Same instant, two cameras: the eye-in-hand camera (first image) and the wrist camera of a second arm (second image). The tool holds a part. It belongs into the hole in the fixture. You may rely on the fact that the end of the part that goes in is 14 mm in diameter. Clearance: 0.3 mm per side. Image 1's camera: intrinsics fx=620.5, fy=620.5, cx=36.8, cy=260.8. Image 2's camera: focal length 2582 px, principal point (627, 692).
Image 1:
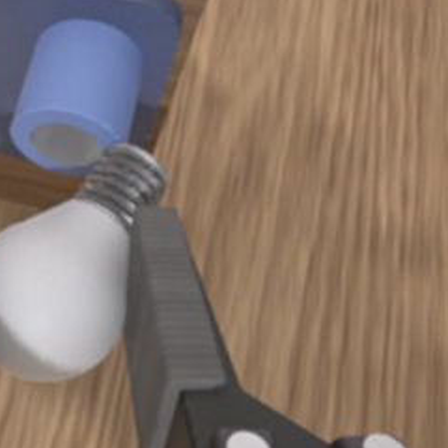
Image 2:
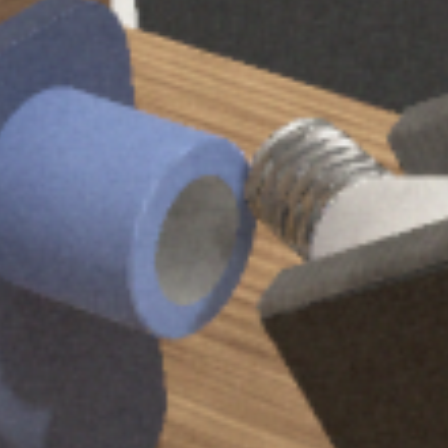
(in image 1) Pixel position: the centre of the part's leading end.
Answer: (140, 166)

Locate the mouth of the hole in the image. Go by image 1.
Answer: (66, 145)

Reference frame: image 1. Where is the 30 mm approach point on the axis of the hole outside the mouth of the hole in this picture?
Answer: (28, 286)

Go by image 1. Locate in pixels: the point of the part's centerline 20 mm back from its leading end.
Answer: (80, 250)

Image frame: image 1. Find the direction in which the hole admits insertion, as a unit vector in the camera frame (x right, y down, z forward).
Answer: [0.24, -0.90, 0.36]

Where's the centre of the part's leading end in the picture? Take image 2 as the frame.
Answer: (293, 170)

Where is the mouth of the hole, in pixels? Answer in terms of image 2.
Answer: (197, 240)

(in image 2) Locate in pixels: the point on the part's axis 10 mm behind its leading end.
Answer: (344, 214)

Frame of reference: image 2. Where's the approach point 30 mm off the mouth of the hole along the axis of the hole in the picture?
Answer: (428, 321)

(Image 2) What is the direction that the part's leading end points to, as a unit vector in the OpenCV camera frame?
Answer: [-0.62, -0.59, 0.51]

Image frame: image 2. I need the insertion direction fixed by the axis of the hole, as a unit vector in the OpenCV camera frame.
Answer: [-0.87, -0.34, 0.36]

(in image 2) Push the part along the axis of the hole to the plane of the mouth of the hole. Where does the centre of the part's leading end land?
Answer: (275, 164)

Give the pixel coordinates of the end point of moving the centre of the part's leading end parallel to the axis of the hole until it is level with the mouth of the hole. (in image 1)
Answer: (142, 155)

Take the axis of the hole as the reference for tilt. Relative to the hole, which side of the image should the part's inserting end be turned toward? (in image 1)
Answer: Left

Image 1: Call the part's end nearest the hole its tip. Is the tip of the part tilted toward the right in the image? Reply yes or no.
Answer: yes

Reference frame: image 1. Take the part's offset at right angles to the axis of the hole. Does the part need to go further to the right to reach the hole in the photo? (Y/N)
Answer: N

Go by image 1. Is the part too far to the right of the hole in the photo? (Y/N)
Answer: Y

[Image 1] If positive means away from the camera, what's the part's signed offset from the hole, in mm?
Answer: -2.7 mm

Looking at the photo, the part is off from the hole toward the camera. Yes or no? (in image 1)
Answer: Yes

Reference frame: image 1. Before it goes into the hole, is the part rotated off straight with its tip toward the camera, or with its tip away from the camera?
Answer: It's rotated with its tip toward the camera.

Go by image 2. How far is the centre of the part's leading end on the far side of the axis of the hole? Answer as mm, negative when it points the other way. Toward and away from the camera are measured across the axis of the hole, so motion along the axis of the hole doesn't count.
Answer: 10.4

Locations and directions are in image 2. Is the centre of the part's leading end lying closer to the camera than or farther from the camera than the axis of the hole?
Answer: Farther
